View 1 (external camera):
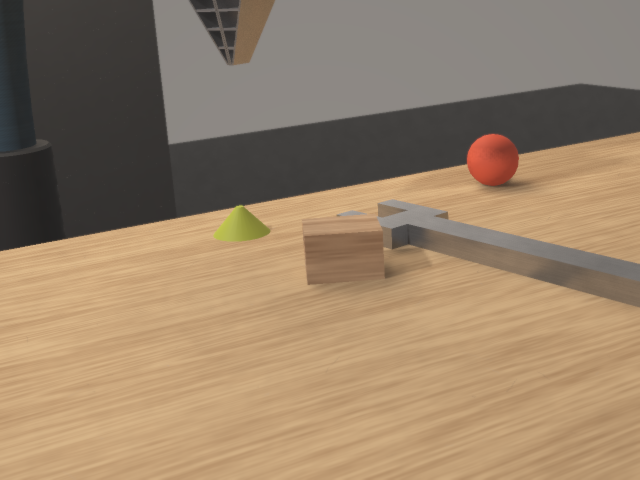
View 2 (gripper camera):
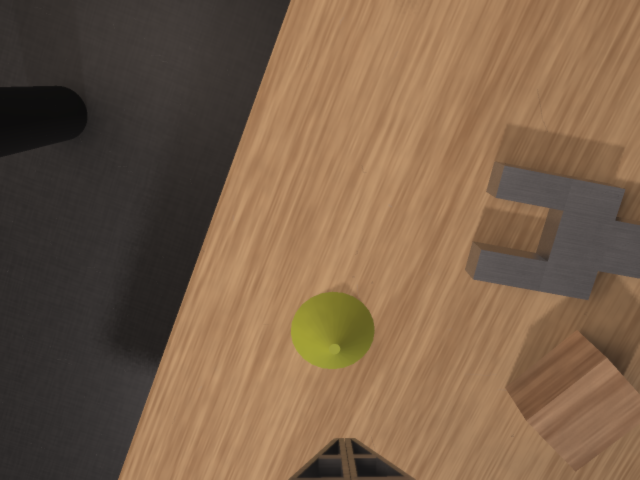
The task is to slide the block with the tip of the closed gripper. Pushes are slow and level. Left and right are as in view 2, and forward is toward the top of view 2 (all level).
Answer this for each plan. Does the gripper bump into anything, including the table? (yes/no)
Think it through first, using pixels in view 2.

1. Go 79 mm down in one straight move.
Path of the gripper's tip: [344, 461] to [333, 344]
Height above the table: 123 mm to 43 mm
Nothing is in the way.
Answer: no
